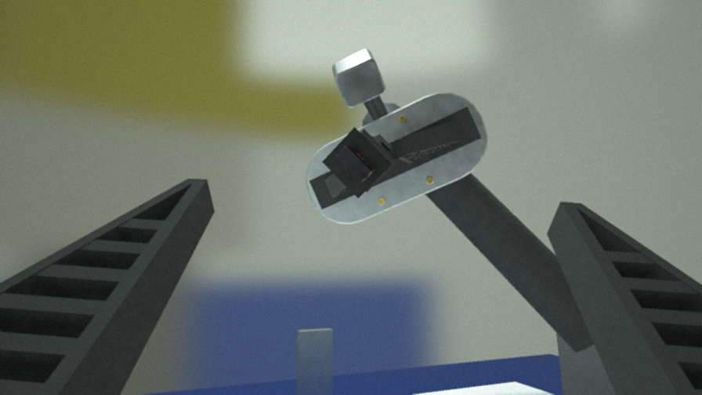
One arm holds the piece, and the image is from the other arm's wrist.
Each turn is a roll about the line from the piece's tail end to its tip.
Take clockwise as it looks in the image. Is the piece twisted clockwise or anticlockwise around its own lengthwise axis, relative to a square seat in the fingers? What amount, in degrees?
anticlockwise, 21°
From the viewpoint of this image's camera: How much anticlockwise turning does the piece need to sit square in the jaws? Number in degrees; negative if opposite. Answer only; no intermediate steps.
-21
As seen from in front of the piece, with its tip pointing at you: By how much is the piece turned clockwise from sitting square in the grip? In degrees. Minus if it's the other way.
-21
